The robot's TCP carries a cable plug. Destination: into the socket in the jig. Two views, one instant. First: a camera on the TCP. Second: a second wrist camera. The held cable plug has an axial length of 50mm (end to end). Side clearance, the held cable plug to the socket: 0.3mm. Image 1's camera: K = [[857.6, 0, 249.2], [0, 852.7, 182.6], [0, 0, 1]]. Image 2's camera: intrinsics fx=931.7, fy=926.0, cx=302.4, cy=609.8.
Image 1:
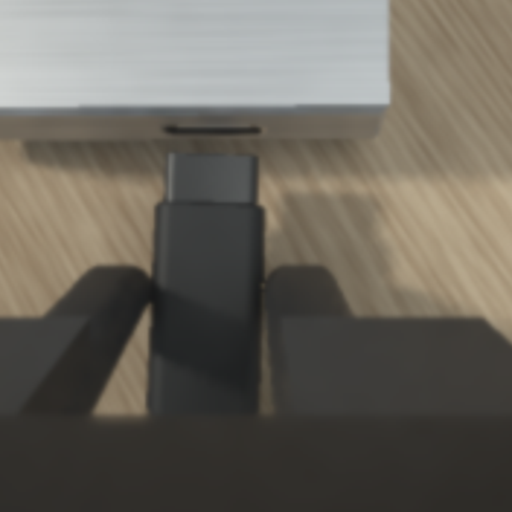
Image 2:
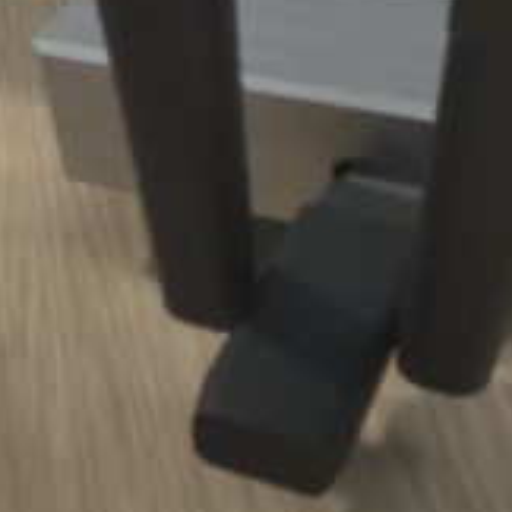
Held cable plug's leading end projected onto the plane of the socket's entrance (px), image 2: [387, 191]
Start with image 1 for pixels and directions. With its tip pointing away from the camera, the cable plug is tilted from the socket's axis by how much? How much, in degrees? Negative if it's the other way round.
-2
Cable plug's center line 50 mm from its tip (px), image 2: [261, 453]
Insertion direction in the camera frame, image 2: [0.31, -0.79, 0.52]
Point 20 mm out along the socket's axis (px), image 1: [211, 238]
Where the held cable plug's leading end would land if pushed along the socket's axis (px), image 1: [213, 130]
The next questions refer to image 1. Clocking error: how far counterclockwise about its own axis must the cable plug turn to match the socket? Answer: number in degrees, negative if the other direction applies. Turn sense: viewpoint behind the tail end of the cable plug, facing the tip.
4
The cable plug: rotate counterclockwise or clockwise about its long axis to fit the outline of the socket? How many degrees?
Counterclockwise, 4°
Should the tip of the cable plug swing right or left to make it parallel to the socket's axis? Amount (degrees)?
Left, 1°
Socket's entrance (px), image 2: [387, 191]
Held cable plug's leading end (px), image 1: [212, 156]
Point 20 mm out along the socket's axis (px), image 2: [350, 270]
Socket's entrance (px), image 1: [213, 130]
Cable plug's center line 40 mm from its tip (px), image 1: [204, 378]
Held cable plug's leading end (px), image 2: [379, 210]
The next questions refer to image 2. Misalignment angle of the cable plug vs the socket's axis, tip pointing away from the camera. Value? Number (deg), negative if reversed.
-2
